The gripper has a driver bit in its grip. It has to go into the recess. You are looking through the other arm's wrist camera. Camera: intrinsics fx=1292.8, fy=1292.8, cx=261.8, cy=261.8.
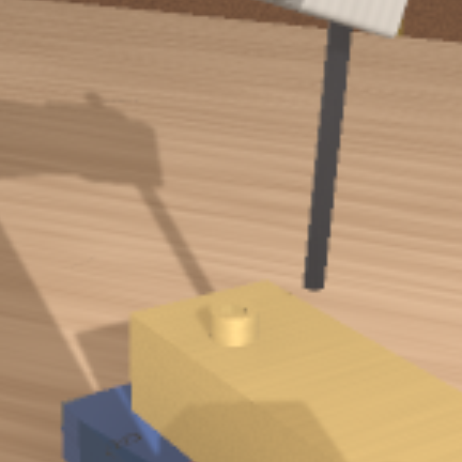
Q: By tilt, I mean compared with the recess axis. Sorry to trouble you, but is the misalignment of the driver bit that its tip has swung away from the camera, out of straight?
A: Yes

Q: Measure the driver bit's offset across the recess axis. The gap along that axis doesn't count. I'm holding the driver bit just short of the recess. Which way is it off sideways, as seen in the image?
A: Right.

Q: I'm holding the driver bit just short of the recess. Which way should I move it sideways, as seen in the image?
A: Left.

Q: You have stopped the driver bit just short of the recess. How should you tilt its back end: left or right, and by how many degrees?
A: Left, 3°

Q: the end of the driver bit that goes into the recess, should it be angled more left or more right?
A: right

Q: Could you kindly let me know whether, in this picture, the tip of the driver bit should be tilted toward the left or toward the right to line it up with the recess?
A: The tip should be tilted toward the right.

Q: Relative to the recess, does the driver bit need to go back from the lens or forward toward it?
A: Forward toward the lens, 8.8 mm.
